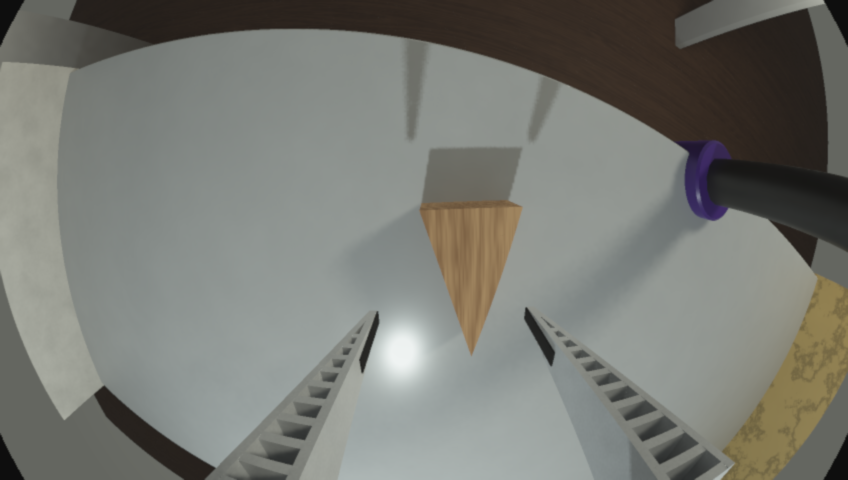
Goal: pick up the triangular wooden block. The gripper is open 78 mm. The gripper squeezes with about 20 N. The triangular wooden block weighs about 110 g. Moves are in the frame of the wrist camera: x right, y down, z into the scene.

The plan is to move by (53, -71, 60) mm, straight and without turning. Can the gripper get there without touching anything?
No.

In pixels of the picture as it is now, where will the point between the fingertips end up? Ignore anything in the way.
(514, 198)

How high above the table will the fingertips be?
22 mm

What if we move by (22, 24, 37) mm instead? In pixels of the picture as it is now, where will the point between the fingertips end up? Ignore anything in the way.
(480, 336)

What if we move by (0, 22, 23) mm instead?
(448, 340)
